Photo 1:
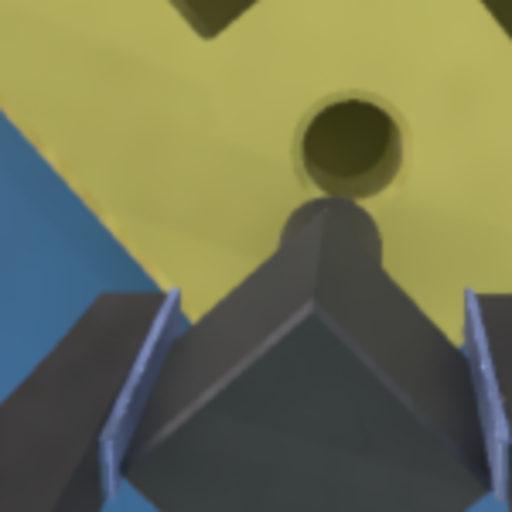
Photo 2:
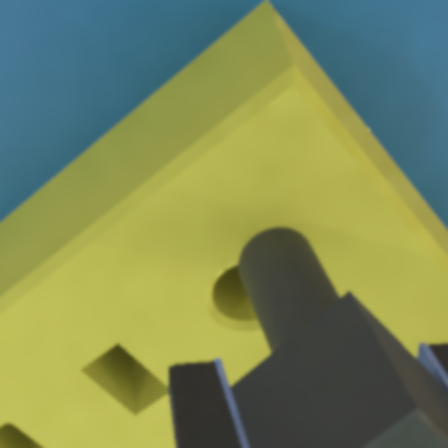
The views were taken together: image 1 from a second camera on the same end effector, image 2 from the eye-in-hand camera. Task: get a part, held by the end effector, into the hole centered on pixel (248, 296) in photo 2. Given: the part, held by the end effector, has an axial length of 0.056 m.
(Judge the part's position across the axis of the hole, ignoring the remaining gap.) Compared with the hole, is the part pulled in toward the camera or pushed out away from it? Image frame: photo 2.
Pulled in
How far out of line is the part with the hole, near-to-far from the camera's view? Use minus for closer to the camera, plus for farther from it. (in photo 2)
-8.8 mm
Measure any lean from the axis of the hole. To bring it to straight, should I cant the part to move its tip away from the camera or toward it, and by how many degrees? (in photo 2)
Tip toward the camera, 4.3°
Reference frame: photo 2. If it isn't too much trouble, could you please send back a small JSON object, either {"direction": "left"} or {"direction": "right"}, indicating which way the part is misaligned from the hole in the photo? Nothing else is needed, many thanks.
{"direction": "right"}
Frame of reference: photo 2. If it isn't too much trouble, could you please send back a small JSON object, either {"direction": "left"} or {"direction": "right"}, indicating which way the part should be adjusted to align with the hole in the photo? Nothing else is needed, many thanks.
{"direction": "left"}
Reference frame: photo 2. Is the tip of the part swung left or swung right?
It's swung left.
